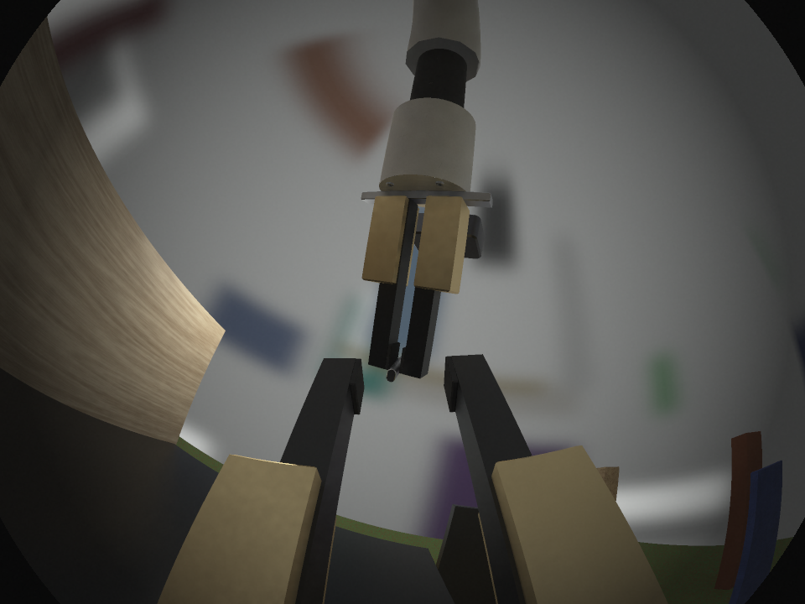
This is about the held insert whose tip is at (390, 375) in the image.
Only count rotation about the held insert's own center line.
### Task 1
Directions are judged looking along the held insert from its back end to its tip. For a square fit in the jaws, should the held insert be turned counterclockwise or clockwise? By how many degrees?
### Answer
clockwise, 9°
